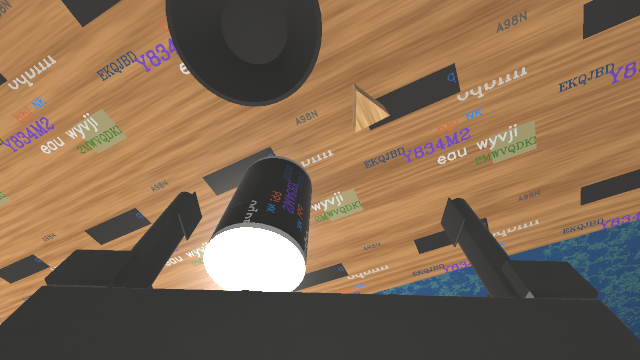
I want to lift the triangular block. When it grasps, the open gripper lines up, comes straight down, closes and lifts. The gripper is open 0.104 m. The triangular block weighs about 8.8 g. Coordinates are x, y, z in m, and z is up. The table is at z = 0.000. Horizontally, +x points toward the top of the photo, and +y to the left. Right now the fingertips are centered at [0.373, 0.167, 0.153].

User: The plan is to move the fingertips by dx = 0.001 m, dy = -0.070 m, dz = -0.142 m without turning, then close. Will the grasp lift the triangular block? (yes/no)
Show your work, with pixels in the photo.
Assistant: Open fingertips: [343, 109] and [462, 111]
Their height above the table: 0.012 m
Way in: clear.
The fingers overlap it by 0.019 m from their tips.
Width at the pads: 0.027 m
Once gripped, the pads press on it head-on.
Weight: about 8.8 g
Center of mass: [365, 108], 0.005 m horizontally from the middle of where it's gripped
The pads can hold that.
Answer: yes
